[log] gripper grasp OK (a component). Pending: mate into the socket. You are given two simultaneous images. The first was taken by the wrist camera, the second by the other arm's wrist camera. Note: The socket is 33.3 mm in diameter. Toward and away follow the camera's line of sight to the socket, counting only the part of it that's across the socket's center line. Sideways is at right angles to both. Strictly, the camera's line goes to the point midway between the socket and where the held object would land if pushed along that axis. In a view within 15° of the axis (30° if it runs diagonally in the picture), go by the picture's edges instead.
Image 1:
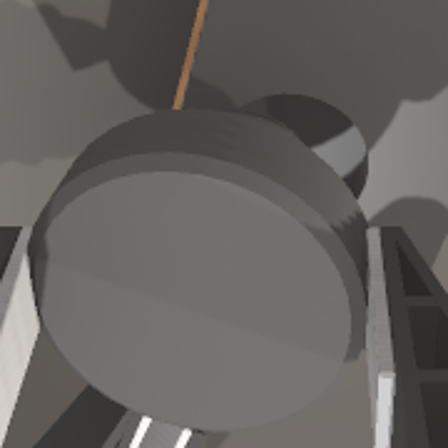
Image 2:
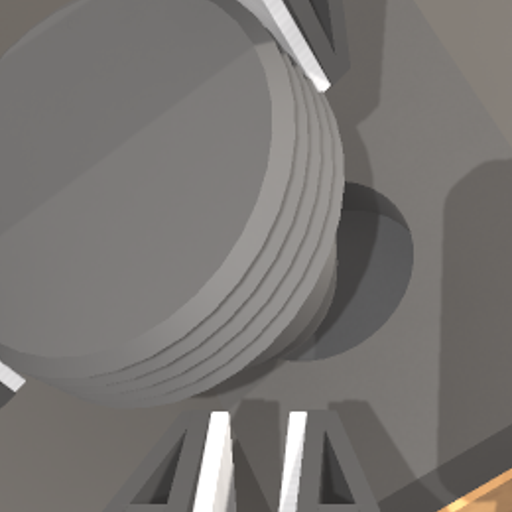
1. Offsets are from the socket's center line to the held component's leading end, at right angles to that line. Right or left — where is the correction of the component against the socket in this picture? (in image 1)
Right
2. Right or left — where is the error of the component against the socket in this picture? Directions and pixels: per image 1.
Left
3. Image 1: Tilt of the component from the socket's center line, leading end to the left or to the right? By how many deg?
right, 8.8 degrees
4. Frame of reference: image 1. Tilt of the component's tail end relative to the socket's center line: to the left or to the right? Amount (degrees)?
left, 8.8 degrees
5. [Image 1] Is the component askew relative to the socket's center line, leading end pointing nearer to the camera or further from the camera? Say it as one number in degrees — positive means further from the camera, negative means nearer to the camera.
-0.6
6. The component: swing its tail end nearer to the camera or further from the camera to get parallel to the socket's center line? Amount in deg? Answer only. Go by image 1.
nearer, 0.6 degrees
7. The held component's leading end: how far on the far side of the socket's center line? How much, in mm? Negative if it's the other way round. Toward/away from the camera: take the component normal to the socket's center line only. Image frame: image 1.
-1.5
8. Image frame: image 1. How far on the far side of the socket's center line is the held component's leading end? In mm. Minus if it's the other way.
-1.5
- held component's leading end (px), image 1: (245,168)
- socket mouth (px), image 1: (287,166)
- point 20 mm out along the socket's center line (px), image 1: (286,220)
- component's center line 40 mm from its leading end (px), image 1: (199,286)
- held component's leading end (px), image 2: (263,286)
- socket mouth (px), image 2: (316,269)
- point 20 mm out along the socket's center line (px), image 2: (271,207)
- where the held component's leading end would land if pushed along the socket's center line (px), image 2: (272,297)
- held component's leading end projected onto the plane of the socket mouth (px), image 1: (246,157)
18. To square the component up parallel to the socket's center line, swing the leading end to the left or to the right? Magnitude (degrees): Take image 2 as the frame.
left, 8.7 degrees
